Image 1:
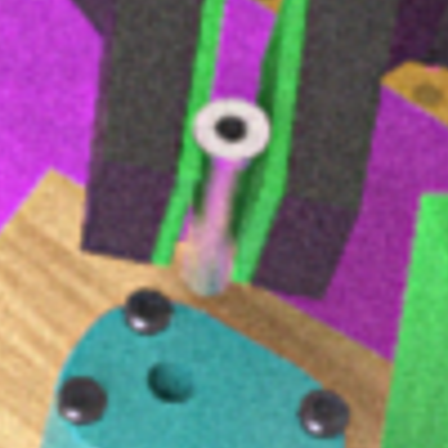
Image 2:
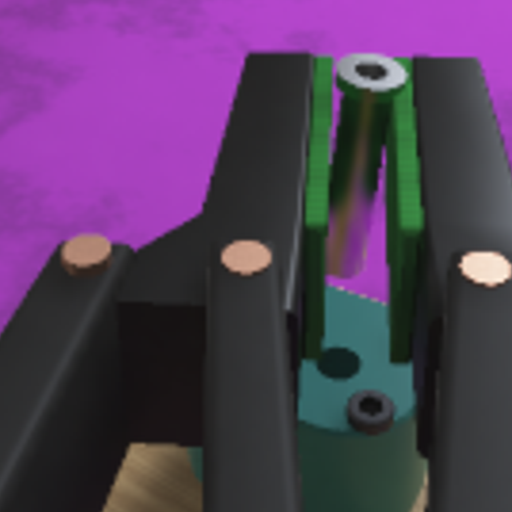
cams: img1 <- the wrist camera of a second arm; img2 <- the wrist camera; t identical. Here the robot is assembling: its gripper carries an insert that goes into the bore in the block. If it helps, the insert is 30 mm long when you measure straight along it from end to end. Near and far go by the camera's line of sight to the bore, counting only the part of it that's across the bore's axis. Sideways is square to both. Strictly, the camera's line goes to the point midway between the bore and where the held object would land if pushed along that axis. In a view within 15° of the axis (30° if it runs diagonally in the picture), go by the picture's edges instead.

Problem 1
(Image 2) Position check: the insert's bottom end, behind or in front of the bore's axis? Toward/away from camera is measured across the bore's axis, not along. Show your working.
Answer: Image 2: bottom at [341, 263], bore at [338, 363]
Image 1: bottom at [206, 273], bore at [171, 382]
Let g be the gap along the axis, d the offset away from image 2's camera, and s the offset to the right in image 2
s ≈ -0.2 mm
In image 2 it looks 13.1 mm out along the axis: 0.7 g + 0.71 d = 13.1
In image 1 it looks 14.3 mm out along the axis: 0.54 g - 0.83 d - 0.12 s = 14.3
Solving: g = 21.8 mm, d = -3.0 mm
So: In front

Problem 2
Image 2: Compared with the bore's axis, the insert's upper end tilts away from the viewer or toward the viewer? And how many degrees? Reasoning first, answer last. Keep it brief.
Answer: If it were straight, the insert would be seen about 50° from end-on
It's seen about 51° from end-on
Its upper end leans 51 - 50 = 1° away from the viewer, so its bottom points toward the viewer
So: 1° away

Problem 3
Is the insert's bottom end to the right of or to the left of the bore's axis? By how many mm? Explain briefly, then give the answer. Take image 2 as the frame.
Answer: Bottom at [341, 263], bore at [338, 363]
Gap along the axis ≈ 21.7 mm
Pushed straight in, it lands at [336, 378]
Its miss has a component of 1.3 px to the left
Scale that way ≈ 6.9 px/mm
Offset = 1.3 / 6.9 = 0.2 mm
So: 0.2 mm left

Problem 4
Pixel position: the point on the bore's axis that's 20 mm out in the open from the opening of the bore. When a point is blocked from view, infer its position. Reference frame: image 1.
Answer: [199, 300]

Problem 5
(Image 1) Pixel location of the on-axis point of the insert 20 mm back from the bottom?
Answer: [222, 180]

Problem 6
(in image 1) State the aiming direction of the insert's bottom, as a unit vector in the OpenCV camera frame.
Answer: [0.07, 0.57, 0.82]

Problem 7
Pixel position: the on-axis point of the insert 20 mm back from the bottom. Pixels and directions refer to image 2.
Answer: [360, 140]

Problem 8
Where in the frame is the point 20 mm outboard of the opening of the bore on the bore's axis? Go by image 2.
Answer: [342, 257]

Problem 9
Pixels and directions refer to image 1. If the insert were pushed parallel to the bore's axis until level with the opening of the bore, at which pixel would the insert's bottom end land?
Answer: [176, 363]
